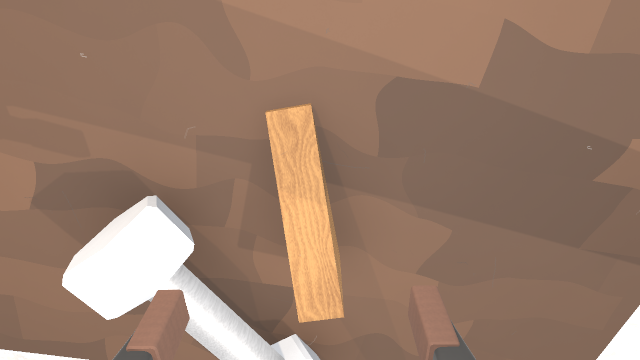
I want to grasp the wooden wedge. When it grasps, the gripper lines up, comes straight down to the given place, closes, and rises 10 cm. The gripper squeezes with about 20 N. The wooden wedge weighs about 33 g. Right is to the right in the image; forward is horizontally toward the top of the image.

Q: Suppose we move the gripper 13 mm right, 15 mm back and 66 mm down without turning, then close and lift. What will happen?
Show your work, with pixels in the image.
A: Open fingertips: [258, 227] and [403, 225]
Their height above the table: 21 mm
Way in: clear.
The fingers overlap it by 12 mm from their tips.
Width at the pads: 22 mm
Once gripped, the pads press on it head-on.
Weight: about 33 g
Center of mass: [310, 228], 4 mm horizontally from the middle of where it's gripped
The pads can hold that.
Answer: It's held firmly, and lifts cleanly.

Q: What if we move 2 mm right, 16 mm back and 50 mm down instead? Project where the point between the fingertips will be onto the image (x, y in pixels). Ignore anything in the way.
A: [309, 247]

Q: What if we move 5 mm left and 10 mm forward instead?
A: [280, 279]

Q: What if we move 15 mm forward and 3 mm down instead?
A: [296, 260]

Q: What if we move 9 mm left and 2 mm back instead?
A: [270, 307]

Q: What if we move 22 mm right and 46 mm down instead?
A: [352, 224]

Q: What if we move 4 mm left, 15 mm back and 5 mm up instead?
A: [285, 347]

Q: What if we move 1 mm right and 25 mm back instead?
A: [300, 352]
